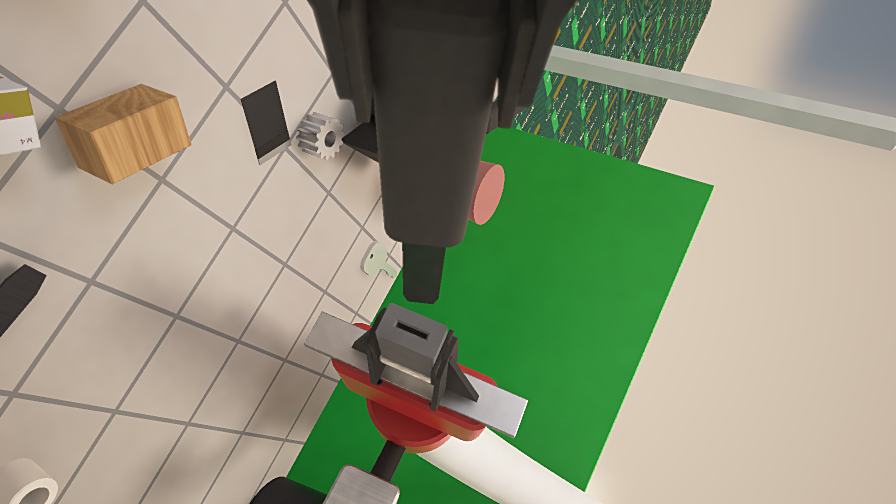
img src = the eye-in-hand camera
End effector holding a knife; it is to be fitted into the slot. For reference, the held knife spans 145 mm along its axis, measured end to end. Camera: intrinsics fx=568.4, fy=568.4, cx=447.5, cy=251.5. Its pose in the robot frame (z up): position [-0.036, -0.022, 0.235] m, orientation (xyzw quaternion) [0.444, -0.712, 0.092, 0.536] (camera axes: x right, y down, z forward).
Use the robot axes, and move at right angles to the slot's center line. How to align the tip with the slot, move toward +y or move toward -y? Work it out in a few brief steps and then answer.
Move to the right ≈ -4.2 mm, along [-0.04, -0.60, 0.80]
Move away from the viewer ≈ -3.3 mm, along [0.39, -0.75, -0.54]
y: -4.2 × -0.6 + -3.3 × -0.75 = 5.0 mm
=> +y
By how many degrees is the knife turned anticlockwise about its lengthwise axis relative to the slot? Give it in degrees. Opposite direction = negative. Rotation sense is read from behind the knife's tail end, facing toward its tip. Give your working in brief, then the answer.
Across its tip, its midline runs from (407, 300) to (433, 303)
Matched to the slot, that would run from (408, 297) to (432, 307)
So it's rolled about 17° anticlockwise
=> +17
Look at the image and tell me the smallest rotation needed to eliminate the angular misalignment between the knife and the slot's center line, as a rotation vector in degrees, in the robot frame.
[-1, 1, 1]
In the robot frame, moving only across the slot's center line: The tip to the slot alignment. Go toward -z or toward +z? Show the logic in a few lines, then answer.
Move to the right ≈ -4.2 mm, along [-0.04, -0.60, 0.80]
Move away from the viewer ≈ -3.3 mm, along [0.39, -0.75, -0.54]
z: -4.2 × 0.8 + -3.3 × -0.54 = -1.6 mm
=> -z
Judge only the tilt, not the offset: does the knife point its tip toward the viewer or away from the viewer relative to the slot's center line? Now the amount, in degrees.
Toward, 1°
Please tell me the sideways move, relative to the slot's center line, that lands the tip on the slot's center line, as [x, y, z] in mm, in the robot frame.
[-1.1, 5.0, -1.6]
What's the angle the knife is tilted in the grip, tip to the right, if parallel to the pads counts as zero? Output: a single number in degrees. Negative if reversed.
-1
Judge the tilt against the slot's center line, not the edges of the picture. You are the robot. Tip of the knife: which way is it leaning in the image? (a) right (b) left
b
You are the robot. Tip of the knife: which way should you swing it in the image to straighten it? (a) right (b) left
a
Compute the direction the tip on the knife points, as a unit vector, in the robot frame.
[-0.92, -0.27, -0.28]
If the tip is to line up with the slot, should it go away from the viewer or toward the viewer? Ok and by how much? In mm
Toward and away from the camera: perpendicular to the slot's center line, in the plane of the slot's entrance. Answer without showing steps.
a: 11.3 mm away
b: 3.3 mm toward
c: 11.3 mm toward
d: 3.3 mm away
b
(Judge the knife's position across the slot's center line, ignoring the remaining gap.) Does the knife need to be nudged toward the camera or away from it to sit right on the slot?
Toward it
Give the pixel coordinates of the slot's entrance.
(411, 330)
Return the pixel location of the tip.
(420, 302)
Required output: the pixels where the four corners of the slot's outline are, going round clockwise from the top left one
(397, 321), (427, 334), (425, 338), (395, 325)
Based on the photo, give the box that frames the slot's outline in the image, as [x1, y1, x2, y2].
[395, 321, 427, 338]
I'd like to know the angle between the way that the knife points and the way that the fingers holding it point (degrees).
3°
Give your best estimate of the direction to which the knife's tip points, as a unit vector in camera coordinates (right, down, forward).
[-0.07, 0.42, 0.91]
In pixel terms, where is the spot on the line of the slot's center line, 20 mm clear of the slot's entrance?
(410, 315)
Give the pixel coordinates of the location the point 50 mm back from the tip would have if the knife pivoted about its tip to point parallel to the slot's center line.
(419, 248)
